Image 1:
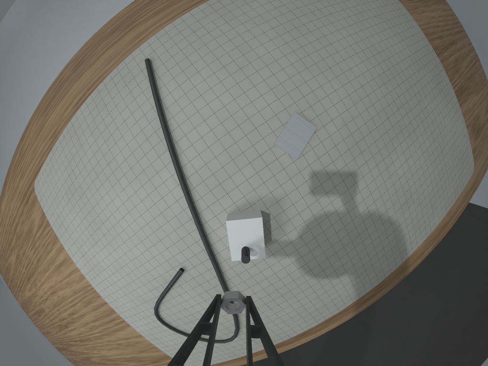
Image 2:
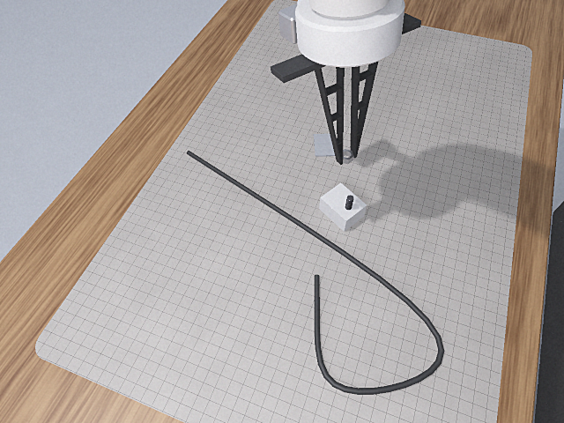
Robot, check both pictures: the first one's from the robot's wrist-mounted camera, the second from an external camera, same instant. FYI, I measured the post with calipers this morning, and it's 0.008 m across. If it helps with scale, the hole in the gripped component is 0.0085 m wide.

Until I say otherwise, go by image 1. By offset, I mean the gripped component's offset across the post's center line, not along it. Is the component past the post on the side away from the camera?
No
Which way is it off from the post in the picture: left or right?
Left
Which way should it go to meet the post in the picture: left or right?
Right
